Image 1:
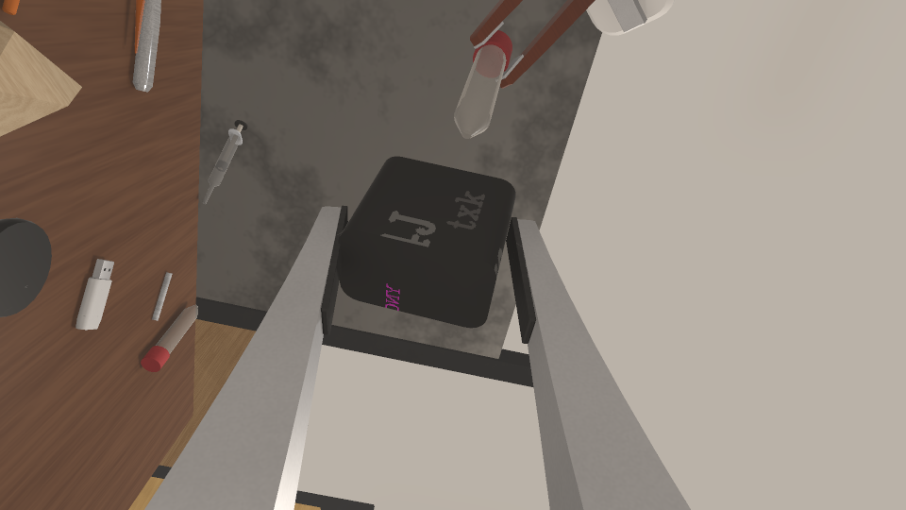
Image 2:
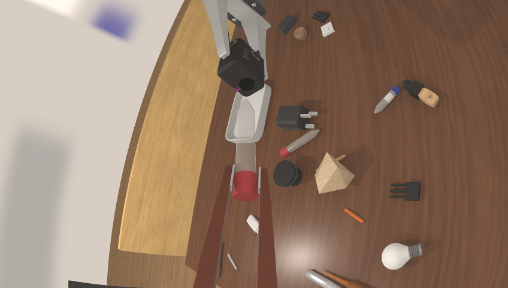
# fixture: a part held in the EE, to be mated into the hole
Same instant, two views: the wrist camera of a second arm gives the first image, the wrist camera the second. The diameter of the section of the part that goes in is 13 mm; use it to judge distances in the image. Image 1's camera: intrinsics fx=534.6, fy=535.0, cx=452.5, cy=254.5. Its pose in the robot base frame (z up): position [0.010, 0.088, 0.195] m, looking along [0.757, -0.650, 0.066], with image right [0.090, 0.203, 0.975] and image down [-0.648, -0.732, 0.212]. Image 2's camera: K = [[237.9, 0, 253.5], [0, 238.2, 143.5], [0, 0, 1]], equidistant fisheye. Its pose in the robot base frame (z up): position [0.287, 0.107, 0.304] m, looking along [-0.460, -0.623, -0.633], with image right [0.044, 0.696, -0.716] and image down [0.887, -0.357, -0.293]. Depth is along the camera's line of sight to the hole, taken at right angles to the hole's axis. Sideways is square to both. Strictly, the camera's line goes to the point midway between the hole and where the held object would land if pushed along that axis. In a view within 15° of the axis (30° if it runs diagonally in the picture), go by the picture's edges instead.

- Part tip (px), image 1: [466, 134]
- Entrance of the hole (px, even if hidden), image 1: [427, 189]
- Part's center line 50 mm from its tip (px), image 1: [486, 73]
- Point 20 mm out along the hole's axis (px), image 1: [442, 156]
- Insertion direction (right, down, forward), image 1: [-0.22, 0.64, -0.74]
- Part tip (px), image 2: [245, 100]
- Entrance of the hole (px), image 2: [247, 84]
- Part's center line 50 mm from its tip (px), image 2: [245, 157]
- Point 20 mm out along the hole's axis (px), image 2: [246, 100]
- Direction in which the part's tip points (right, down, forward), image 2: [-0.02, -0.84, 0.54]
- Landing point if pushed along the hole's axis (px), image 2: [247, 77]
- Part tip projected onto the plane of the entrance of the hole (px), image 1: [448, 178]
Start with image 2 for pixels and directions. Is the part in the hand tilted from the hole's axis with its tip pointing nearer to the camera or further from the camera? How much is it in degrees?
Nearer, 1 deg
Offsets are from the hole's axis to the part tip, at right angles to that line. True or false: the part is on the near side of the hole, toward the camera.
True
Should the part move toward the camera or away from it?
away
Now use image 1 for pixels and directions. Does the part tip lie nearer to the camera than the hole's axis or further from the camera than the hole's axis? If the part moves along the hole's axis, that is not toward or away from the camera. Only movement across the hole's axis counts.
Nearer
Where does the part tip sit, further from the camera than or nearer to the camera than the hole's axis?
Nearer
